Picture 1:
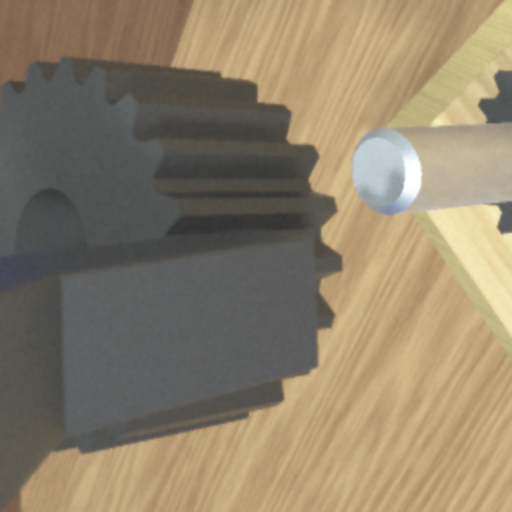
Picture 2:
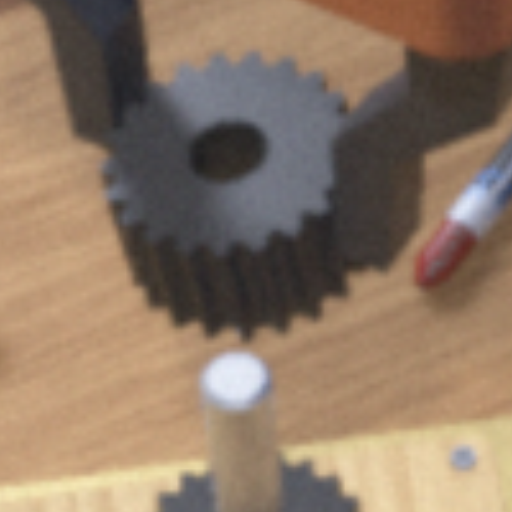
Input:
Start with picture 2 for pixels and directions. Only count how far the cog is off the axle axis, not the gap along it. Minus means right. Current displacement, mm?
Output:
-4.9 mm
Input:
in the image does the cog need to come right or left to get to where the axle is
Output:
left
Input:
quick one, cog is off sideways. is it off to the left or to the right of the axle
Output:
to the right
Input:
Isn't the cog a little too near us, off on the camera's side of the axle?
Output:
No
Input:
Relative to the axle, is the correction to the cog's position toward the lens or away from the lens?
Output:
Toward the lens
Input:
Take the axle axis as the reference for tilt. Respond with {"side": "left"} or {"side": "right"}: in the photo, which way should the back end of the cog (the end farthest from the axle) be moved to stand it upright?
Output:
{"side": "right"}
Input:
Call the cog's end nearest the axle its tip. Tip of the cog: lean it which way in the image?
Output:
Left
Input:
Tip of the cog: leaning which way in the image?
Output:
Right
